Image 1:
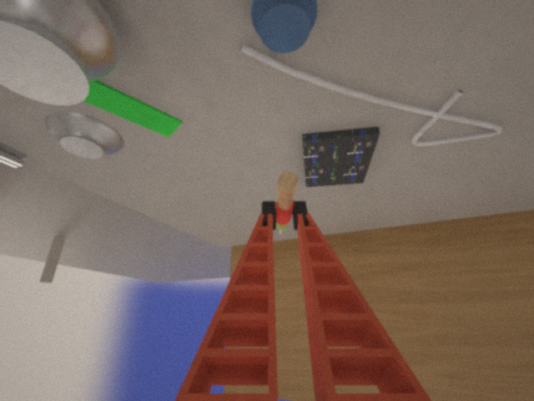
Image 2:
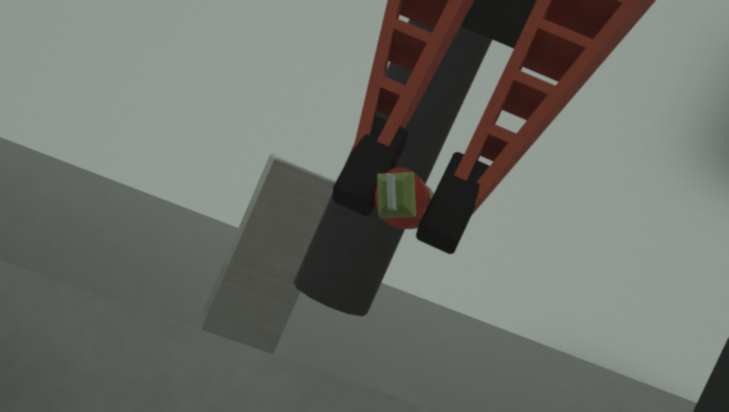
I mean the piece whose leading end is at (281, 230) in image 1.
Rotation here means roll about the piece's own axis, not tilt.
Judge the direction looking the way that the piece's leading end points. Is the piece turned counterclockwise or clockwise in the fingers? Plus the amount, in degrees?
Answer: 26.8 degrees clockwise
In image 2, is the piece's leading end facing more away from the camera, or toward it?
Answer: Toward
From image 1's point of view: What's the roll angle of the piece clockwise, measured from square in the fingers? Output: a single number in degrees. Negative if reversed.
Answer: 26.8
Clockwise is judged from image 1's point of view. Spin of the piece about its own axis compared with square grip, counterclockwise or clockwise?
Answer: Clockwise
